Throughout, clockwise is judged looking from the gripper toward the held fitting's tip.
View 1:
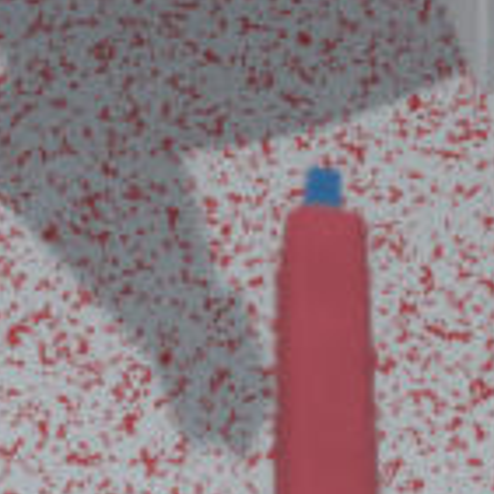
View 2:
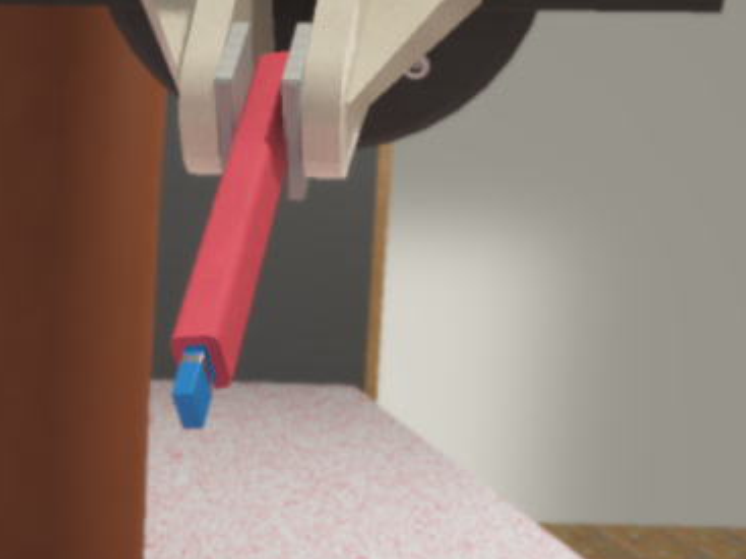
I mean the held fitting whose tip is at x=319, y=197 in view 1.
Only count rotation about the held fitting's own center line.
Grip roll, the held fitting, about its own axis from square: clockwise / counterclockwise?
Clockwise

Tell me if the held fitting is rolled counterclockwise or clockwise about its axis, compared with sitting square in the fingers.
Clockwise

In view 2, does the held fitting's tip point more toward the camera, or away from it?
Toward
